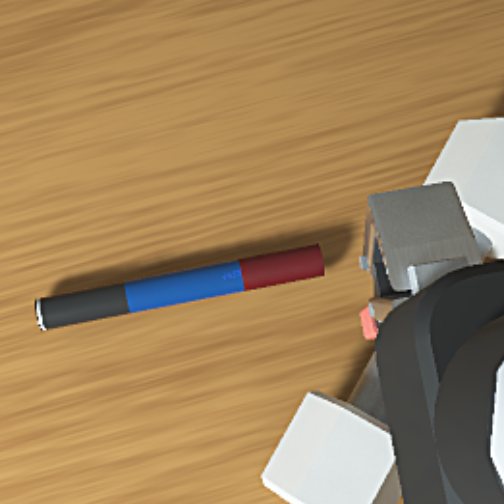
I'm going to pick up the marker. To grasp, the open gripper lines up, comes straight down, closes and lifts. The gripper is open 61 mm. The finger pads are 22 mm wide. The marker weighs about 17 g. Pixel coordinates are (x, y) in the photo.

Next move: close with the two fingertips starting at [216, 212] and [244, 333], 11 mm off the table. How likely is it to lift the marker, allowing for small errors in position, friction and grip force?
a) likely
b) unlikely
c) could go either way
c
